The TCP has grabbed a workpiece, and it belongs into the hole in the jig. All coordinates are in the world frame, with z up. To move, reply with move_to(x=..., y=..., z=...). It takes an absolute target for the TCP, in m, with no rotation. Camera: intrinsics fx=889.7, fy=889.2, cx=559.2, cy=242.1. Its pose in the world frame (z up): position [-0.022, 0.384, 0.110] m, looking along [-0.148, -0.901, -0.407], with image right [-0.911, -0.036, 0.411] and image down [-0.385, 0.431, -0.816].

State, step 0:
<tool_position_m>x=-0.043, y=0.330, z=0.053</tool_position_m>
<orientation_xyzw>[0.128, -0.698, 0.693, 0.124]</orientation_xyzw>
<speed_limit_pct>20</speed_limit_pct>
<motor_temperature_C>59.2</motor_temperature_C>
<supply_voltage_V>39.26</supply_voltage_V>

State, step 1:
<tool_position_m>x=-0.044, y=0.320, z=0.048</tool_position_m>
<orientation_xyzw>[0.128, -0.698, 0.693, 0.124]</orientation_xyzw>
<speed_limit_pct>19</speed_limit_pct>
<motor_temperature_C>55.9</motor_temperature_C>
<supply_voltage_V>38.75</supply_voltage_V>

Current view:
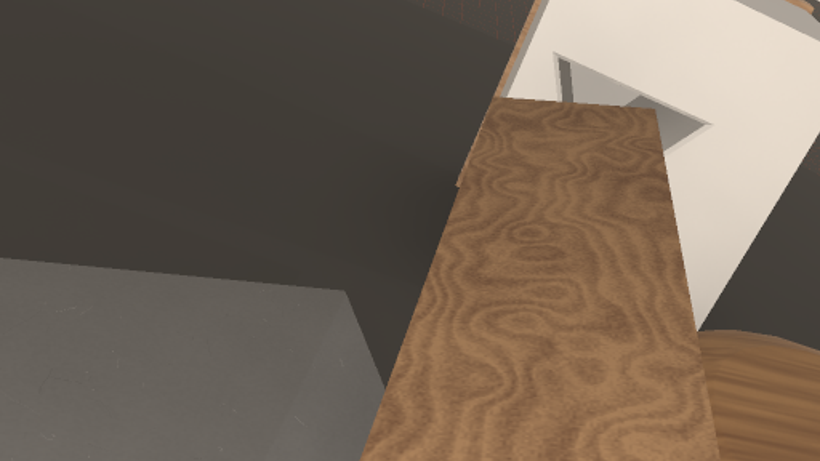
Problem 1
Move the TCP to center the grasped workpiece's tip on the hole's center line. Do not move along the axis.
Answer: move_to(x=-0.053, y=0.320, z=0.050)
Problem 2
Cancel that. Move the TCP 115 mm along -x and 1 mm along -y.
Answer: move_to(x=-0.159, y=0.319, z=0.048)
